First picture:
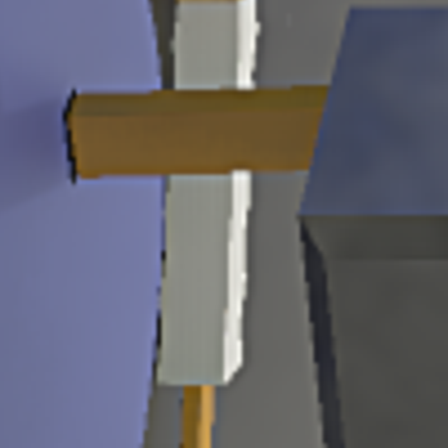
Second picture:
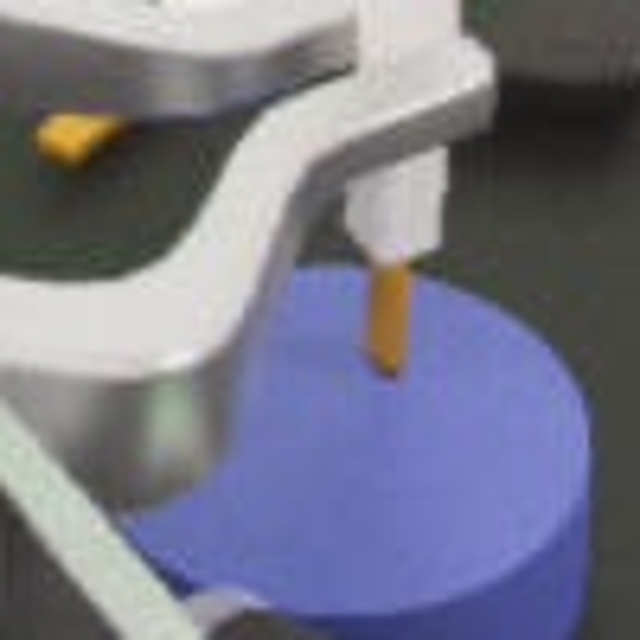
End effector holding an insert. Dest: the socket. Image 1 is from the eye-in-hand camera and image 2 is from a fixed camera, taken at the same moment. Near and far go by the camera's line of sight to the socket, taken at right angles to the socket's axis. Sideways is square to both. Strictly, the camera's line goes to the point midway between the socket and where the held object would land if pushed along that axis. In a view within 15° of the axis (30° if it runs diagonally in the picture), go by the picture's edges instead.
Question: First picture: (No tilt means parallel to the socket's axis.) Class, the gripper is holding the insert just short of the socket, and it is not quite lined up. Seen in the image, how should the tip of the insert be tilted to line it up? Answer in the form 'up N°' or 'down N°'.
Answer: up 2°
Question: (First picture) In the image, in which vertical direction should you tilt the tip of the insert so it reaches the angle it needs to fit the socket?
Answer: Up
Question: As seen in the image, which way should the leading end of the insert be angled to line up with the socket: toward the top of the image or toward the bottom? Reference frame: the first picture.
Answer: top
